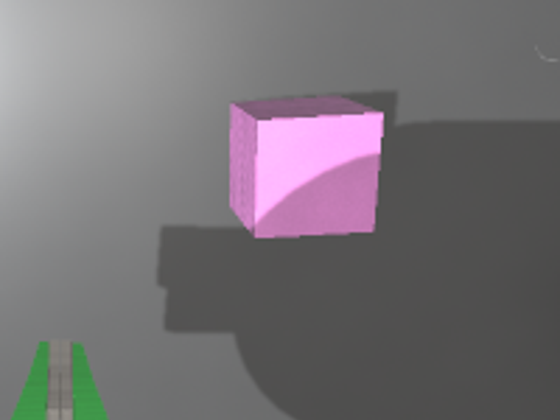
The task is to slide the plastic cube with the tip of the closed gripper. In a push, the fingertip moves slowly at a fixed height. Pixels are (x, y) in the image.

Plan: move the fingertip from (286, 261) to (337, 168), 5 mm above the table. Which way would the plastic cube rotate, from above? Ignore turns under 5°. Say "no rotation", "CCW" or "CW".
CCW
